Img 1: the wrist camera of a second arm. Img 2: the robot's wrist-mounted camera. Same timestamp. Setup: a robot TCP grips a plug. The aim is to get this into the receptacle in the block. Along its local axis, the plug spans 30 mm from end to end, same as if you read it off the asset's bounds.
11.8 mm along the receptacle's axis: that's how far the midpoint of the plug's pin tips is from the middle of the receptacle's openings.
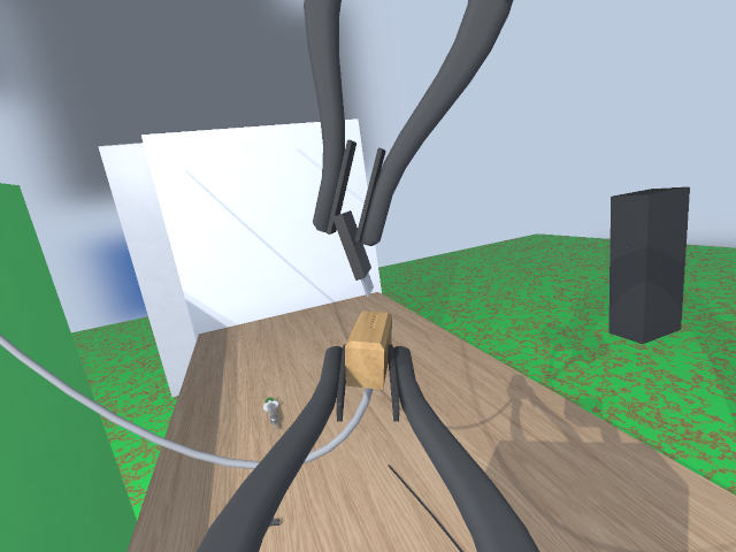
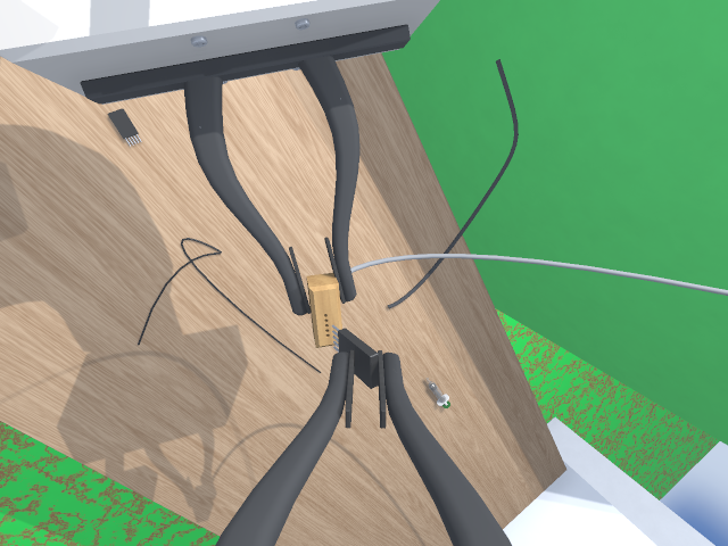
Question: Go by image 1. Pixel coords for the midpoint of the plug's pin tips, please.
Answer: (370, 292)

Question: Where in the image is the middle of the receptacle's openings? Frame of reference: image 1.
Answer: (374, 321)

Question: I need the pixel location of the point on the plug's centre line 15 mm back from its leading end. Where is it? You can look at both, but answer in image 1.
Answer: (356, 253)

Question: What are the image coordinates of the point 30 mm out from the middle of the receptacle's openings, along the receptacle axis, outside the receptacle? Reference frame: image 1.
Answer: (376, 242)

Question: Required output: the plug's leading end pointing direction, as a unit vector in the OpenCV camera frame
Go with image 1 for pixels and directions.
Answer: [0.33, 0.92, 0.20]

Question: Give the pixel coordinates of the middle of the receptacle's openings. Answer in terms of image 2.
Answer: (326, 325)

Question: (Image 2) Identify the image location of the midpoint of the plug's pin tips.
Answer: (333, 336)

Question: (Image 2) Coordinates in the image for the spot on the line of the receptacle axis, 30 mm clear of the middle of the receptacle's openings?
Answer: (337, 364)

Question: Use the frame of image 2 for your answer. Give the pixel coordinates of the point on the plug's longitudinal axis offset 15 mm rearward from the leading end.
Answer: (352, 352)

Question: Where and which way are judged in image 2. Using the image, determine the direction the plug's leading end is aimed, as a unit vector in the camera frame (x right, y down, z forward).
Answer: [-0.55, -0.27, 0.79]

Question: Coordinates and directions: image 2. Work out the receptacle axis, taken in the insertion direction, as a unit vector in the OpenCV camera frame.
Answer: [-0.23, -0.33, 0.92]

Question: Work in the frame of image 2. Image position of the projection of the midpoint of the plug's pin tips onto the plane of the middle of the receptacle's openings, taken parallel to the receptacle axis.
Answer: (329, 323)

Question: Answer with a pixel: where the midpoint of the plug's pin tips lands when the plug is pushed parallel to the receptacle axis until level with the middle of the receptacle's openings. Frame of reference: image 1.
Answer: (370, 322)

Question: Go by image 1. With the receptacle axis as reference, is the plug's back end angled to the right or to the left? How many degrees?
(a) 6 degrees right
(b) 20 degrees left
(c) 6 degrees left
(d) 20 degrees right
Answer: b

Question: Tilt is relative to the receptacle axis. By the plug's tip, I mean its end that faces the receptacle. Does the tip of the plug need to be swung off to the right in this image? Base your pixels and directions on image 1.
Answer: No.

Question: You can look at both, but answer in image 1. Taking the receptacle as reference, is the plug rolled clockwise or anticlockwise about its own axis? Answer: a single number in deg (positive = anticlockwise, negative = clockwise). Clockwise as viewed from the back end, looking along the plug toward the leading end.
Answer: -1

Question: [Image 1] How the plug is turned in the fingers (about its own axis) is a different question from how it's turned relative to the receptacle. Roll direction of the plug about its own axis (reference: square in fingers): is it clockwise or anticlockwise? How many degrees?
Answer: 3 degrees anticlockwise

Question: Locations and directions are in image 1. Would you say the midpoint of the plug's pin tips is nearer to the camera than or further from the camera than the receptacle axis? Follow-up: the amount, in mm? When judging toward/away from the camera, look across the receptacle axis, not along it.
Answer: 1 mm nearer

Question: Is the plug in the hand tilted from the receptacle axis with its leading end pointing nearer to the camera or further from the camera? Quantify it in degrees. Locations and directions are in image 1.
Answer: 3 degrees nearer

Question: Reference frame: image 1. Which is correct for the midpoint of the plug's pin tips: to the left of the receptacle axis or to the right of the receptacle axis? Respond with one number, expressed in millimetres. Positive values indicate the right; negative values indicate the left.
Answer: -2

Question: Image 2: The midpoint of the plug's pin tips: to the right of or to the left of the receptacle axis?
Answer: right

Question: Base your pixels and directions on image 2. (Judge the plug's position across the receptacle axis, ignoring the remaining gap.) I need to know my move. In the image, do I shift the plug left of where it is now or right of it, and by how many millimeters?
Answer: Left of it, 2 mm
